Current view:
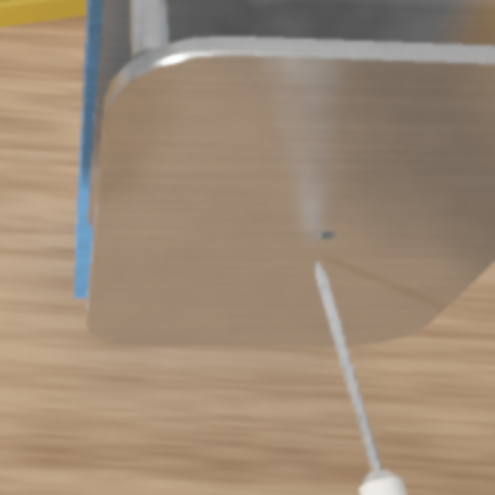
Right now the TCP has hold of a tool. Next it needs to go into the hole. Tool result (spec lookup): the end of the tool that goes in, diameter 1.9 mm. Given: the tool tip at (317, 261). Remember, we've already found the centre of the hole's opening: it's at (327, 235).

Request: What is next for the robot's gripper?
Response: Tilt the tool's back end 6° to the left and 5° further from the camera, pivoting on its tip. Move the tool 2.6 mm to the right and 7.1 mm nearer to the camera. Then guide it straight in.
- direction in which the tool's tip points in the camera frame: [-0.12, -0.73, 0.67]
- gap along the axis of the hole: 1.6 mm
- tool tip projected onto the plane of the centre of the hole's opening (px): (315, 253)
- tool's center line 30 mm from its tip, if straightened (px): (345, 436)
